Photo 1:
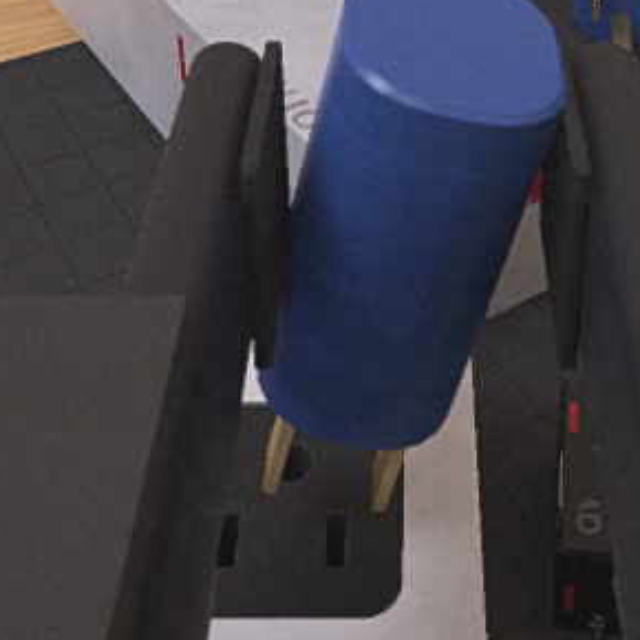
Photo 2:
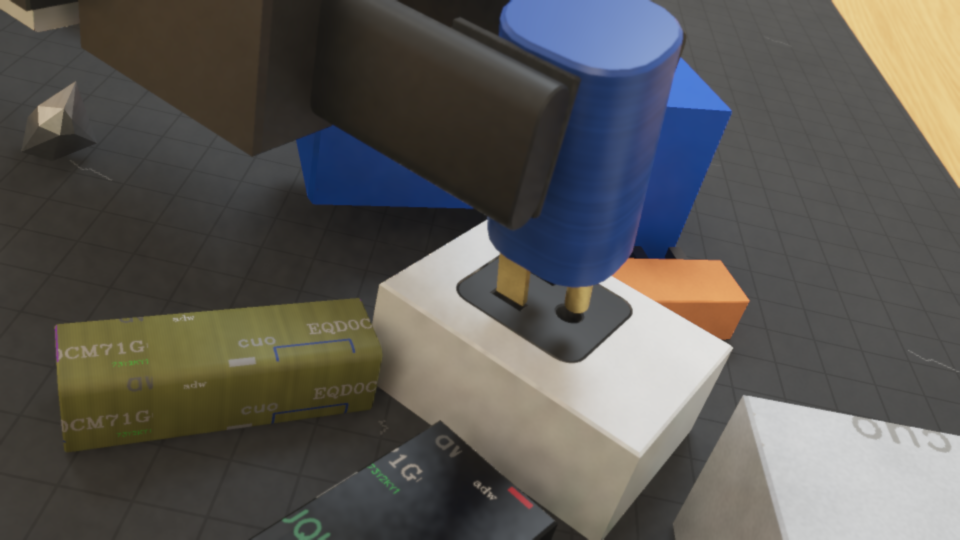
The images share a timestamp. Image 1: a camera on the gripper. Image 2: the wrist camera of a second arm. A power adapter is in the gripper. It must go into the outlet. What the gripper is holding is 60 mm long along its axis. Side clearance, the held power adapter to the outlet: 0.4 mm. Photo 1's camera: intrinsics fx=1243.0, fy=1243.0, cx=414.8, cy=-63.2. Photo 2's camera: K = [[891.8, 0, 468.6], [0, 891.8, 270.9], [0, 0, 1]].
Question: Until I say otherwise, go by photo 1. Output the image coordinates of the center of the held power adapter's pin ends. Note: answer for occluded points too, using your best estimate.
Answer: (327, 444)

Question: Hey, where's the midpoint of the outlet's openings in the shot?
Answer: (286, 500)

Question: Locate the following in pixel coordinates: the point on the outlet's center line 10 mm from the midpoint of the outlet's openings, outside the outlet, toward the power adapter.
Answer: (282, 440)

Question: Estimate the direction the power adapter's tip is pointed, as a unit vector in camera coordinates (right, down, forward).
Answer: [-0.24, 0.86, 0.46]

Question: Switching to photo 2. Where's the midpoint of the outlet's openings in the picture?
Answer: (545, 298)

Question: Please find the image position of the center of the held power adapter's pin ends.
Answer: (551, 290)

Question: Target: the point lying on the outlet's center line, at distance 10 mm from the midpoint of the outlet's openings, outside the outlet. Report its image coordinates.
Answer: (558, 260)

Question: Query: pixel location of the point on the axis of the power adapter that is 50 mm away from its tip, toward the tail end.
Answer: (583, 78)

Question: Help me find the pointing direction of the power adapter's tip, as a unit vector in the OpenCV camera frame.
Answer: [-0.03, 0.68, 0.73]

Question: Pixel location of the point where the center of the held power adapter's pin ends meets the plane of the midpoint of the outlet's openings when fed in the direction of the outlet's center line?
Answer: (543, 315)

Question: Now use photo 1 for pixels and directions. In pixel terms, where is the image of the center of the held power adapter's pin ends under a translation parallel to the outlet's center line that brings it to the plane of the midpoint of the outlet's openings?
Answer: (329, 482)

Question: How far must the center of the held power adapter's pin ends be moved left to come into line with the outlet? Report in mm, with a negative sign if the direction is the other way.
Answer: 5.3

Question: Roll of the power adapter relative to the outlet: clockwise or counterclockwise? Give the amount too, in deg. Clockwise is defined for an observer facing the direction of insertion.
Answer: 0 deg

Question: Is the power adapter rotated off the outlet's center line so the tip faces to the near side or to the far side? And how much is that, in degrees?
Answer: far side, 3 deg

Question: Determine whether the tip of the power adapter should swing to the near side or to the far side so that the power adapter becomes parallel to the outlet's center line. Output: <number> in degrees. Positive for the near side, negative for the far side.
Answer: 3

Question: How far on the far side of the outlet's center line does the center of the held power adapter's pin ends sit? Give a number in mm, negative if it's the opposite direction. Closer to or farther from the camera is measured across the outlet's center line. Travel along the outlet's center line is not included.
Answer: 2.0

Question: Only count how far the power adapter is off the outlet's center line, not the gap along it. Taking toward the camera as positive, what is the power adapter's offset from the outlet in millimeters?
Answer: -2.0 mm
